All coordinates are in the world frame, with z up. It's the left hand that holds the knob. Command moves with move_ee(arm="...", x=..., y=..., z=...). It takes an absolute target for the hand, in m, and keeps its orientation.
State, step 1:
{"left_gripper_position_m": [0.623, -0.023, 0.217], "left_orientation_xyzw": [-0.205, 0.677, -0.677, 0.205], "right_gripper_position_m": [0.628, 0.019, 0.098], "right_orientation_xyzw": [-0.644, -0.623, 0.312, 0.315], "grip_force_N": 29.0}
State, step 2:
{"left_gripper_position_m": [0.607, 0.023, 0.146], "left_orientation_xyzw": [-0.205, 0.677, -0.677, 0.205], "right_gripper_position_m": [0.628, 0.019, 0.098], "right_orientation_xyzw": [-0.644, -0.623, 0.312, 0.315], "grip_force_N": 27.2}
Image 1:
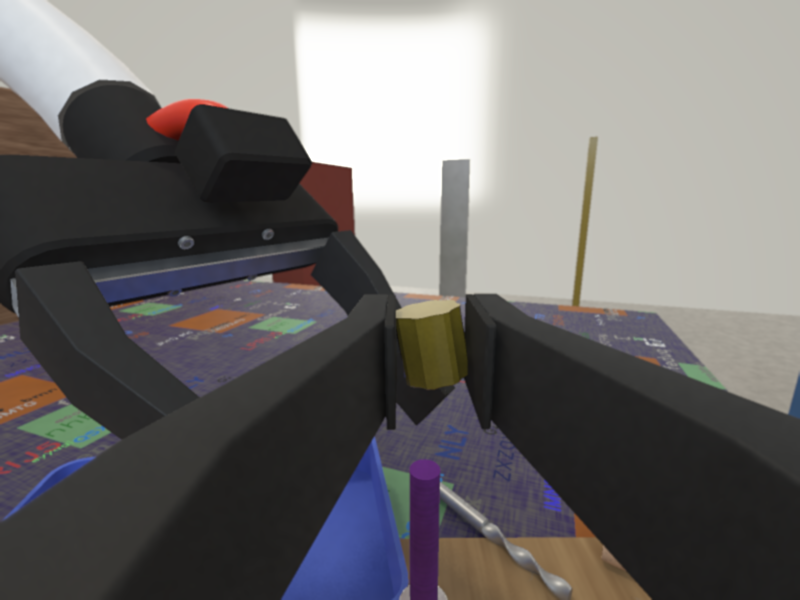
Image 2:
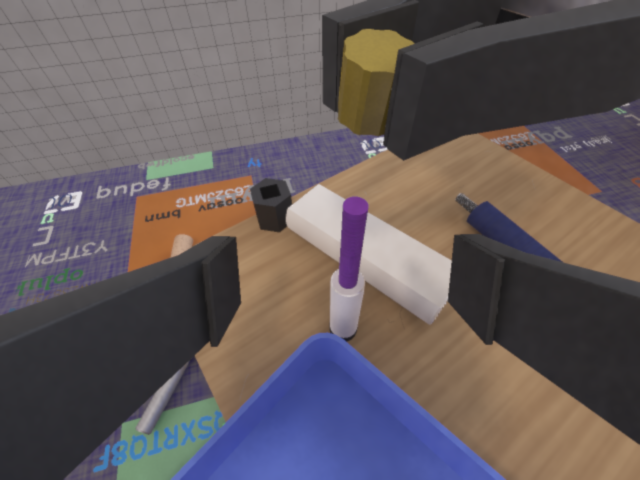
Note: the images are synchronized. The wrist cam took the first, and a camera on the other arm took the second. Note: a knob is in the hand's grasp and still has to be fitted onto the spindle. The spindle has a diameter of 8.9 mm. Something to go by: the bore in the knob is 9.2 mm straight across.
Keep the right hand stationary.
move_ee(arm="right", x=0.628, y=0.019, z=0.098)
